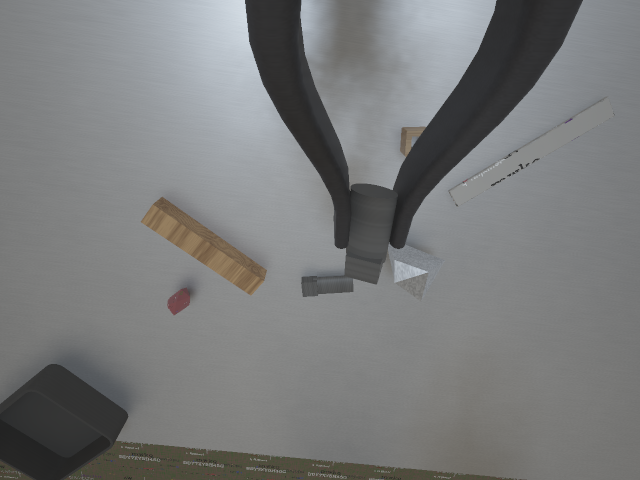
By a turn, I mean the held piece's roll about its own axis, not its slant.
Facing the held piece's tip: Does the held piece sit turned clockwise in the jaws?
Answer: No
